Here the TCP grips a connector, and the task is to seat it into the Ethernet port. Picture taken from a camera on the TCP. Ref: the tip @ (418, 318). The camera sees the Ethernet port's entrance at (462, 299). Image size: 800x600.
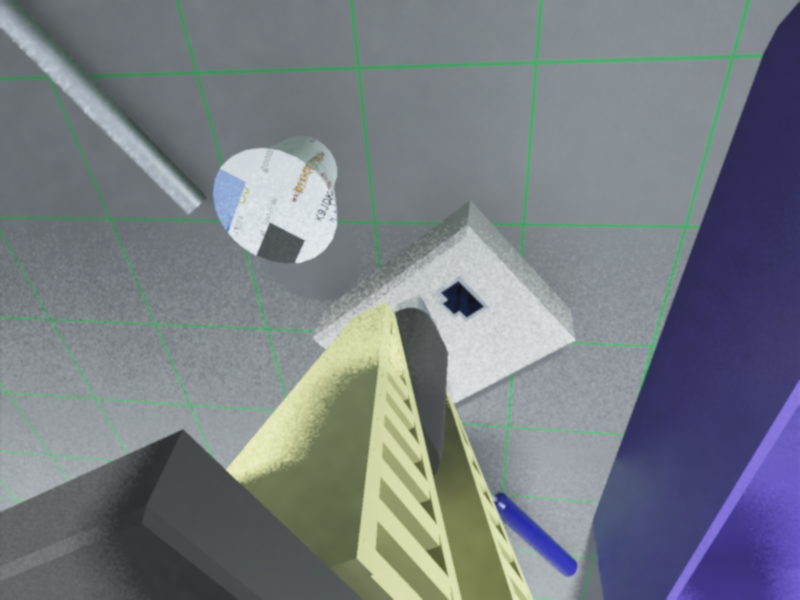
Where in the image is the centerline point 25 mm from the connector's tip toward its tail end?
(409, 363)
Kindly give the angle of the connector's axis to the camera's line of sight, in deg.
23°
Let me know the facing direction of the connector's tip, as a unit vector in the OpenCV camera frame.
[0.10, -0.35, 0.93]
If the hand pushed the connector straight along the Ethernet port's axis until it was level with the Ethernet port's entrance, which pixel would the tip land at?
(428, 268)
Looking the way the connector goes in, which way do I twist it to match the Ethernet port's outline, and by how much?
Counterclockwise, 15°
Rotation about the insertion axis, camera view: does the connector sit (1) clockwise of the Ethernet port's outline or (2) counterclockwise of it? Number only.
1
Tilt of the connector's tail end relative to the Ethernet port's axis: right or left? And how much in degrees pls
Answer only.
right, 1°
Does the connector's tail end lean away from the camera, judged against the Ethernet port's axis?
no
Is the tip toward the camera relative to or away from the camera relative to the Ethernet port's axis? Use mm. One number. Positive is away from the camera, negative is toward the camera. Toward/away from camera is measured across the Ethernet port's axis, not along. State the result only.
-9.3
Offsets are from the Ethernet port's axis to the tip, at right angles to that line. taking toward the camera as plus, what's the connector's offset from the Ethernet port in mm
+9.3 mm
